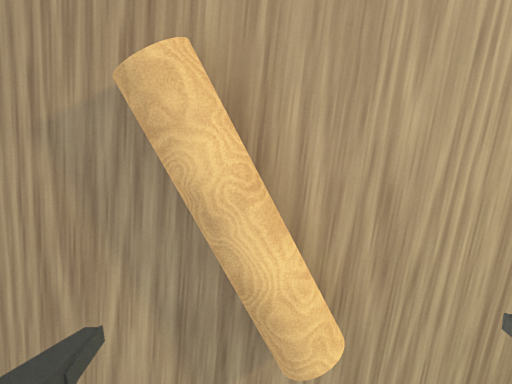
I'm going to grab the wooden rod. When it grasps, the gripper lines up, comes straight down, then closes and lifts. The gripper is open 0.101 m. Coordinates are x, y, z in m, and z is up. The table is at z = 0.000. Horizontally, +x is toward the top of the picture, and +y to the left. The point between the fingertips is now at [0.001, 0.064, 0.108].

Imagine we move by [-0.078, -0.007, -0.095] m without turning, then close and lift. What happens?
A finger catches its edge, and pushes it aside.
